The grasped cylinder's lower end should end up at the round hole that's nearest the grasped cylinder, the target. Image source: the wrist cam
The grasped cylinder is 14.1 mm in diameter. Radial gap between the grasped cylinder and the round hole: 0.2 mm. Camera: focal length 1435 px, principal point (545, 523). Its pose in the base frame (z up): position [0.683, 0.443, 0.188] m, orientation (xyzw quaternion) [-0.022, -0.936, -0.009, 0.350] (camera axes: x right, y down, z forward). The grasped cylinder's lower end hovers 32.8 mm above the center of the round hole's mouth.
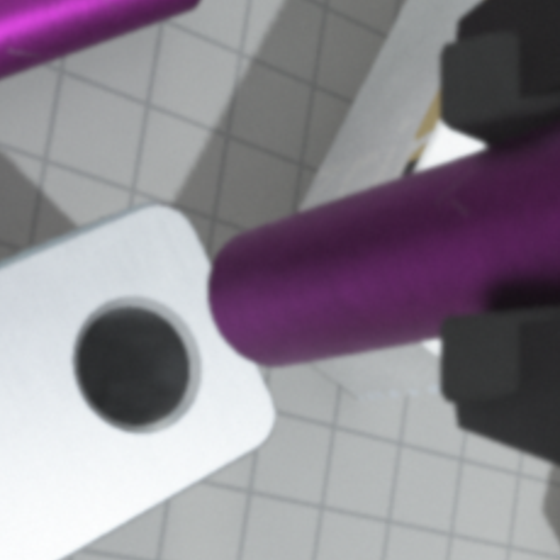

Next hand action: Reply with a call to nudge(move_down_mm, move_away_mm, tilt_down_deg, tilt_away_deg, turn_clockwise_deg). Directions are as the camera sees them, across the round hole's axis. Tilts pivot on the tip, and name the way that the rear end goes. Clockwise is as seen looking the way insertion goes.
nudge(4.2, 1.1, 1, 2, 0)
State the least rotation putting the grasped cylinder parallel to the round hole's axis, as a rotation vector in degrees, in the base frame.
[0, -3, 0]
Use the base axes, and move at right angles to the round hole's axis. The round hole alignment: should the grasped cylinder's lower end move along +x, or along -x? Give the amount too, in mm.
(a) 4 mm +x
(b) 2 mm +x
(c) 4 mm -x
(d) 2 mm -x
d
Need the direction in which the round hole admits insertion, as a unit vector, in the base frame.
[0.00, 0.00, -1.00]
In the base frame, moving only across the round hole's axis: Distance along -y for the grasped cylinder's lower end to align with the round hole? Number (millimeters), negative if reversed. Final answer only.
-4
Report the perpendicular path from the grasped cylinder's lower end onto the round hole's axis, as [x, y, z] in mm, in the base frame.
[-2.0, 3.9, 0.0]
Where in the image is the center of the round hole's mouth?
(139, 365)
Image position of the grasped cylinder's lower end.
(262, 300)
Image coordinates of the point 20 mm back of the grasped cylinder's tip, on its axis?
(365, 273)
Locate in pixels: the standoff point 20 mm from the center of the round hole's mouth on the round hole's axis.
(220, 350)
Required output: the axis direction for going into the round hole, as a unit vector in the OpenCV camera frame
[-0.66, 0.00, 0.75]
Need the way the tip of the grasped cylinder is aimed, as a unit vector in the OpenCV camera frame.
[-0.62, 0.00, 0.78]
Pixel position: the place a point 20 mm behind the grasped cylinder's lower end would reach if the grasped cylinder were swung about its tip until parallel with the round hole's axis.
(373, 275)
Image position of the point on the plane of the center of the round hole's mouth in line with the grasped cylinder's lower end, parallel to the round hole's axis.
(122, 332)
